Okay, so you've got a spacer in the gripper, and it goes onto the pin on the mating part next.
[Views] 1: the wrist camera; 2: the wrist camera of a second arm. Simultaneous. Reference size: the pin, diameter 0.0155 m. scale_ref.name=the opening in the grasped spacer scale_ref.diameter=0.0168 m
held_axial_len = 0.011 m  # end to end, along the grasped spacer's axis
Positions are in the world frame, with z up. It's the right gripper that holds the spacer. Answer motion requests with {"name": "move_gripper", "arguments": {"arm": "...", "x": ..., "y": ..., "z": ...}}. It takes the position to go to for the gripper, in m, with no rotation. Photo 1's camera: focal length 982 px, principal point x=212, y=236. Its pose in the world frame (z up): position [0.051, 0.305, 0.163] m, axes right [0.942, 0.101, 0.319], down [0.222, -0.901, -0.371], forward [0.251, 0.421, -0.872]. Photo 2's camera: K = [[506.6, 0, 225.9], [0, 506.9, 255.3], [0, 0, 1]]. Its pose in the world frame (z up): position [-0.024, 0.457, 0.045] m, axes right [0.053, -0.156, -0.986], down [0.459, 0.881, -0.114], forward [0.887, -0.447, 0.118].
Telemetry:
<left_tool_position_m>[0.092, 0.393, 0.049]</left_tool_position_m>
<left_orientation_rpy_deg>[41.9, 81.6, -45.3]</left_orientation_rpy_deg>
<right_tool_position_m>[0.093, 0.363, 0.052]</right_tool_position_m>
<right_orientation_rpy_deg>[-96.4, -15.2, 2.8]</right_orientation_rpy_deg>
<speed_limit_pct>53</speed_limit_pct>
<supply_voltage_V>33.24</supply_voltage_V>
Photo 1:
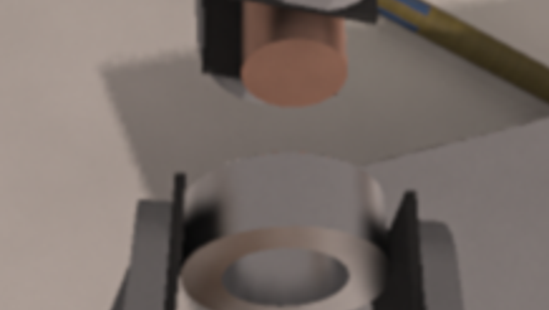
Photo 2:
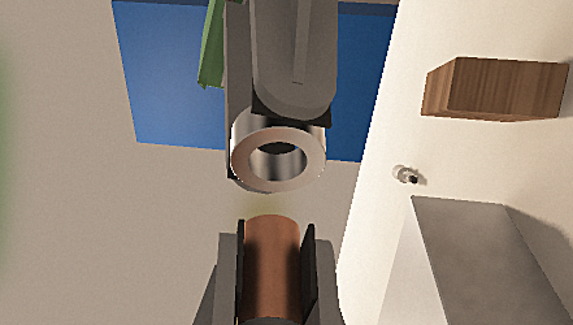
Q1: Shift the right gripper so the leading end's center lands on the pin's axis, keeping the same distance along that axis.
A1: {"name": "move_gripper", "arguments": {"arm": "right", "x": 0.094, "y": 0.363, "z": 0.054}}

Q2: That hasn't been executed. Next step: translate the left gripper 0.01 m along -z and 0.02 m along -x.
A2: {"name": "move_gripper", "arguments": {"arm": "left", "x": 0.072, "y": 0.393, "z": 0.039}}
